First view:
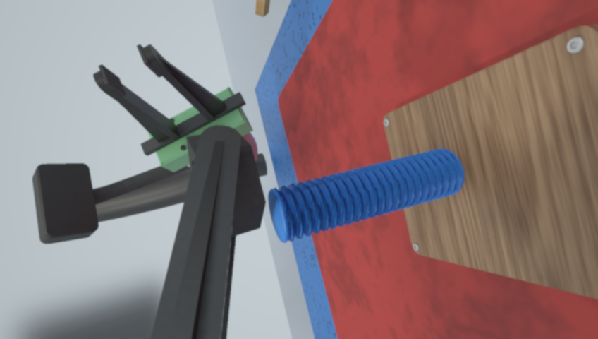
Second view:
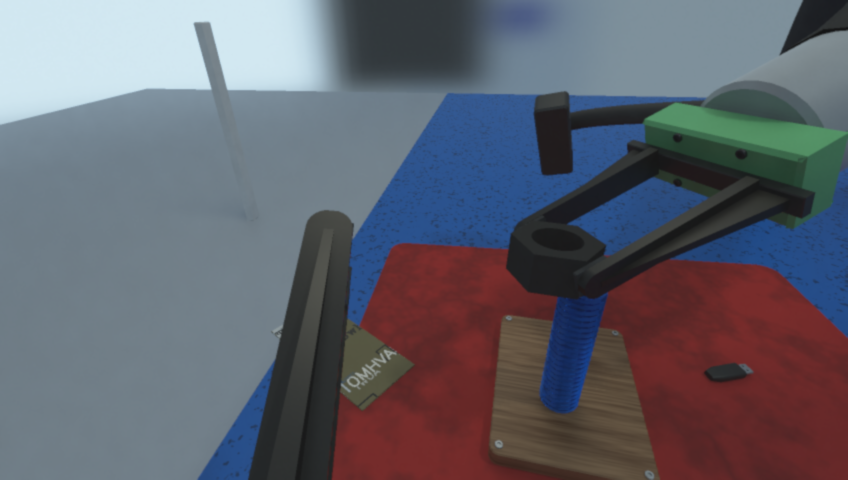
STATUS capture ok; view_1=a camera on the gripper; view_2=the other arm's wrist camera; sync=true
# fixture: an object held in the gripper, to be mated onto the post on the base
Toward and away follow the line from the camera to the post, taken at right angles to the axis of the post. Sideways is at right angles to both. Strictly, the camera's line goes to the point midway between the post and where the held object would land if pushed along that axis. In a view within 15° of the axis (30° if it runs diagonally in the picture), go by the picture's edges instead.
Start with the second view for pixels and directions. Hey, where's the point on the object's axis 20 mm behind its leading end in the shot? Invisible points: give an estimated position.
(557, 239)
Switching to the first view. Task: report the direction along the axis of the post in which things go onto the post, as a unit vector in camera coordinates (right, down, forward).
[0.93, -0.21, 0.30]
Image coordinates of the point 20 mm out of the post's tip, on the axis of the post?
(228, 228)
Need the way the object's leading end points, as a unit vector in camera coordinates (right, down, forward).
[0.90, -0.23, 0.38]
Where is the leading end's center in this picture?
(247, 177)
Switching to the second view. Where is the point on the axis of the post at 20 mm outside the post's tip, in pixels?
(592, 250)
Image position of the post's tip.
(584, 283)
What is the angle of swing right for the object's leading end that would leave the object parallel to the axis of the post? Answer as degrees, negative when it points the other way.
1.0
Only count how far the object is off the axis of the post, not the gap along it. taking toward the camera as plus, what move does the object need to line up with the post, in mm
-9 mm
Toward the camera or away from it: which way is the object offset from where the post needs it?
Toward
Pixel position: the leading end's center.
(550, 275)
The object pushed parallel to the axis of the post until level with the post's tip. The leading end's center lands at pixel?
(548, 286)
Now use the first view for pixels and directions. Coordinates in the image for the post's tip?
(275, 216)
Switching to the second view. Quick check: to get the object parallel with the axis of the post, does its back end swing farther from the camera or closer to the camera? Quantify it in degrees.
Closer, 4.7°
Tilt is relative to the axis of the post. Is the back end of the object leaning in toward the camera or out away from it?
away
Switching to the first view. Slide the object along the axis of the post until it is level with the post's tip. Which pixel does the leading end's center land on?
(263, 174)
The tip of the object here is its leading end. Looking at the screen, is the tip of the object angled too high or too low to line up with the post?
Too high
